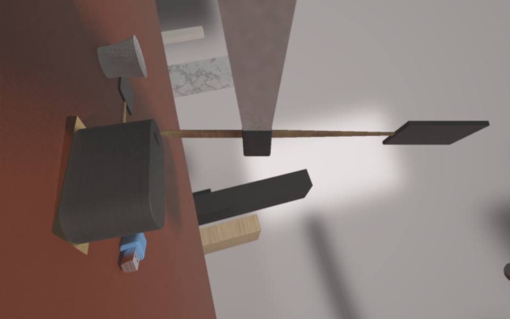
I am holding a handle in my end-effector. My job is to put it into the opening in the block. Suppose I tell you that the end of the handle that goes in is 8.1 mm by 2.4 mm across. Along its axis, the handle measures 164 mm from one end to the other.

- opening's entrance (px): (156, 138)
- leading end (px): (160, 133)
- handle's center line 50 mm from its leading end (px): (254, 133)
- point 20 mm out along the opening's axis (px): (194, 133)
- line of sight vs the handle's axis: 72 deg
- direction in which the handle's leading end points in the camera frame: [-1.00, 0.00, 0.00]
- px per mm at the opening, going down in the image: 1.9
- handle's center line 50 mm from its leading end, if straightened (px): (253, 120)
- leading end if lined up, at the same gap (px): (161, 137)
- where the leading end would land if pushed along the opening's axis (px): (156, 134)
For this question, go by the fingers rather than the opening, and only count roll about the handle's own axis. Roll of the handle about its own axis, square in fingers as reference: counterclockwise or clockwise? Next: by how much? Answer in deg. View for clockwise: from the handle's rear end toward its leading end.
Can't tell exactly from this view: somewhere between 11 deg counterclockwise and 42 deg counterclockwise. I'd look again from closer, or from another side.
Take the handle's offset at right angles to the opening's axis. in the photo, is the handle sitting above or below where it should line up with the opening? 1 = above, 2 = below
1
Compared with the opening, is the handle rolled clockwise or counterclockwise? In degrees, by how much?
Unclear from this view: probably between 1 deg counterclockwise and 32 deg counterclockwise. I'd look again from closer, or from another side.
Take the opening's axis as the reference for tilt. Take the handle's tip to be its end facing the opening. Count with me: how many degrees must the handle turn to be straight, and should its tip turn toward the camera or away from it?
8 degrees, toward the camera.
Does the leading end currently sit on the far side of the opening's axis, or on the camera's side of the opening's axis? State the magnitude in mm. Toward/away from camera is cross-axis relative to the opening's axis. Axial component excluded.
Can't tell exactly from this view: probably between 2.0 mm to the camera's side and 9.0 mm to the far side. I'd look again from closer, or from another side.
